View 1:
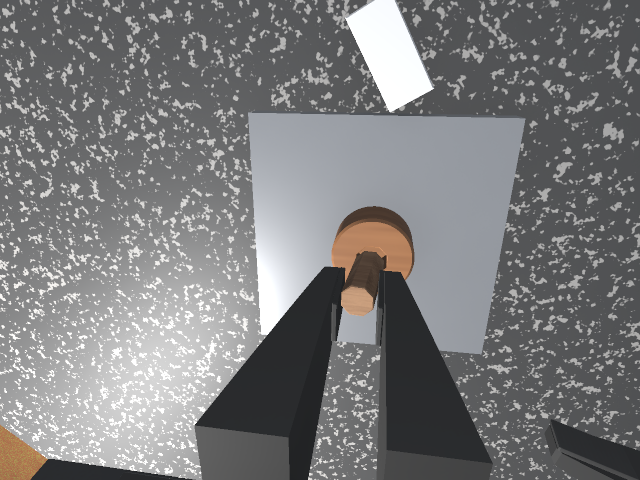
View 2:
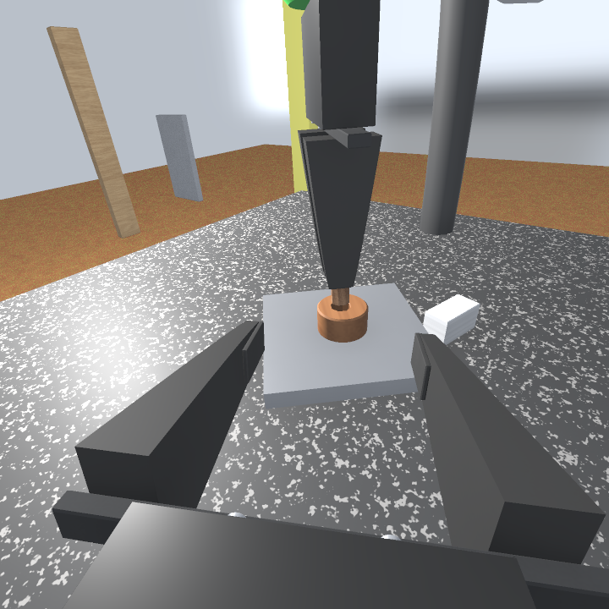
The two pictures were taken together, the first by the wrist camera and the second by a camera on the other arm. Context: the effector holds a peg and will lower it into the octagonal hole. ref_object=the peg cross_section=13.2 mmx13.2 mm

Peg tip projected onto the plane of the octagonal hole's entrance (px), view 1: (369, 261)
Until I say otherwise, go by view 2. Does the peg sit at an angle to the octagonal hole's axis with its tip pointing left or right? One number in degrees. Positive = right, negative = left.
1
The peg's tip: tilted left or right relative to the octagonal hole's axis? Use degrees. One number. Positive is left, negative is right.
-1
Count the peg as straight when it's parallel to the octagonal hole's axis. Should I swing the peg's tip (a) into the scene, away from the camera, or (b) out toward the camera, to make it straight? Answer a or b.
a
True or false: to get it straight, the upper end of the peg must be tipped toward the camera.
True
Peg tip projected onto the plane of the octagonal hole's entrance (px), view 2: (340, 305)
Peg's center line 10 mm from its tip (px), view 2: (340, 290)
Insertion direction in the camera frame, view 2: [0.05, 0.85, 0.53]
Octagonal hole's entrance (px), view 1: (371, 261)
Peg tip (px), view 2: (340, 302)
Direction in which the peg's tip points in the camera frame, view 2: [0.07, 0.90, 0.44]
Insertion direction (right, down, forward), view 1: [0.14, -0.37, 0.92]
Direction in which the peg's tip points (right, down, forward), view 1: [0.24, -0.37, 0.90]
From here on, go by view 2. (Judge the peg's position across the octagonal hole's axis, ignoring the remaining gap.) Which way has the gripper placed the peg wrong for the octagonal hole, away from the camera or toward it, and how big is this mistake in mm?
Away from the camera, 0.8 mm.
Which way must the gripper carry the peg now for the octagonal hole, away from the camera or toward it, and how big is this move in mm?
Toward the camera, 0.8 mm.
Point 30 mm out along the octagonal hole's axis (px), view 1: (369, 291)
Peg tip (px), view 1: (369, 264)
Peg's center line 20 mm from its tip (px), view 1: (363, 283)
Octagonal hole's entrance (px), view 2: (340, 305)
